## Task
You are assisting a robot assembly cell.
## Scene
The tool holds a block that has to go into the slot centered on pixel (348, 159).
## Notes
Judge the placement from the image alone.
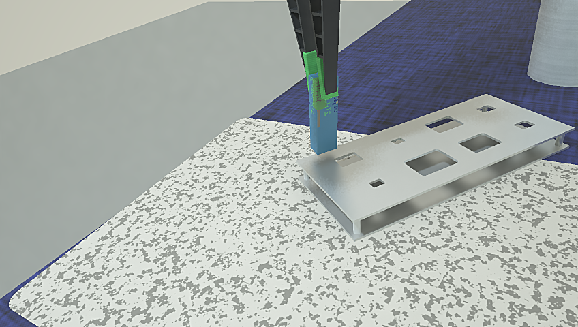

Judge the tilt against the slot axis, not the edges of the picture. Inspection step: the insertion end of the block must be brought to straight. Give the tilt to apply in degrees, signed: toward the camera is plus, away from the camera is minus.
6°
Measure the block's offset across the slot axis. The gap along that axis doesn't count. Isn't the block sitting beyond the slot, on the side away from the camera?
Yes
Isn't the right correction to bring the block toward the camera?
Yes
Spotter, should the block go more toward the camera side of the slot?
Yes
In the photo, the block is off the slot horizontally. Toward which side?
The left side
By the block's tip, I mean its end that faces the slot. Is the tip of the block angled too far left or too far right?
Too far left
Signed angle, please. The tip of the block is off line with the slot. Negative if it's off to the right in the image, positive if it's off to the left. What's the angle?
4°
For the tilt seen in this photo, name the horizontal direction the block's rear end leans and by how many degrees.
Right, 4°
